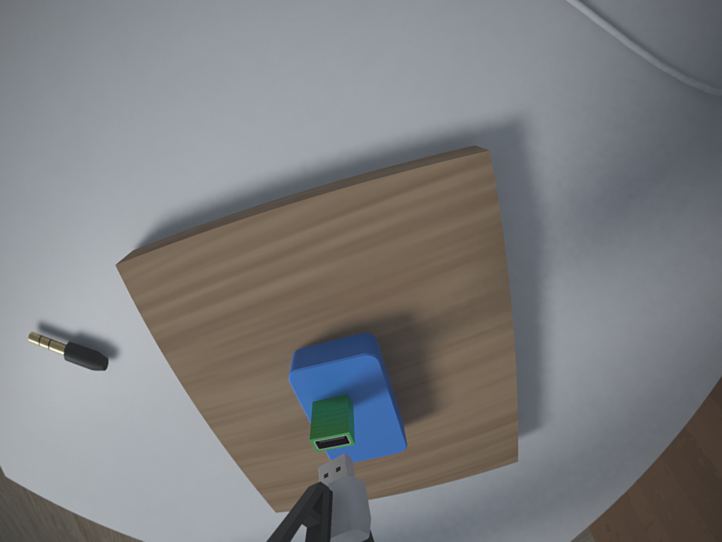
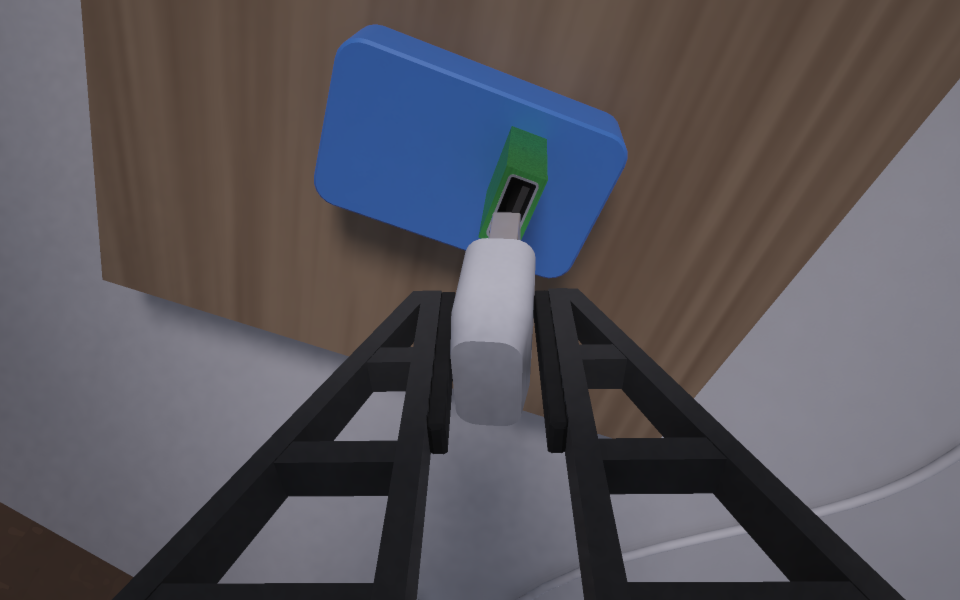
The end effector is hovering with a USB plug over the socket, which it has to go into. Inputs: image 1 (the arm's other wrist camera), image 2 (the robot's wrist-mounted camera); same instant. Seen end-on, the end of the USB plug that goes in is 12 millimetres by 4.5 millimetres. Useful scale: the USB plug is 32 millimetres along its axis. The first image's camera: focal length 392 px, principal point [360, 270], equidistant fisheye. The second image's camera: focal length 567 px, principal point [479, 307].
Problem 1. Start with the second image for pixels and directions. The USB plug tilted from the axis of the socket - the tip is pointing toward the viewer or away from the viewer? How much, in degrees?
Toward, 5 degrees
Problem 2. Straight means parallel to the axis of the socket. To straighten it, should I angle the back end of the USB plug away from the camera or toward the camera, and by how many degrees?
Toward the camera, 5 degrees
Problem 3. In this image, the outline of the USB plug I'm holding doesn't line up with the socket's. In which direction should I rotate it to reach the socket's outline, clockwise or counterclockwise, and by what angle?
Clockwise, 21°.
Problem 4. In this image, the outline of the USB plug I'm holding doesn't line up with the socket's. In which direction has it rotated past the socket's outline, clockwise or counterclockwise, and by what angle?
Counterclockwise, 21°.
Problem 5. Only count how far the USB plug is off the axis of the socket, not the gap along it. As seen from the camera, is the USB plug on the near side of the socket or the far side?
far
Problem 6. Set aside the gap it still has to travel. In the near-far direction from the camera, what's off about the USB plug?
It's too far from the camera.
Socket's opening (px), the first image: [332, 442]
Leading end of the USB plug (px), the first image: [335, 462]
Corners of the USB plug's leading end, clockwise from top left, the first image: [317, 467], [344, 452], [352, 458], [326, 472]
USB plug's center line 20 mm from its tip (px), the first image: [339, 509]
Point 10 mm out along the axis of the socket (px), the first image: [332, 463]
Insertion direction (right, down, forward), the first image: [-0.04, -0.41, 0.91]
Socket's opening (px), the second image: [511, 210]
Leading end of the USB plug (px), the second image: [506, 242]
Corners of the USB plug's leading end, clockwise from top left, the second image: [492, 211], [520, 212], [520, 272], [494, 271]
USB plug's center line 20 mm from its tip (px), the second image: [496, 322]
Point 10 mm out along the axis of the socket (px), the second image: [509, 237]
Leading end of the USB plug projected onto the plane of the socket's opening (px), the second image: [509, 215]
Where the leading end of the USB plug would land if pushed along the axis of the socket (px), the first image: [335, 441]
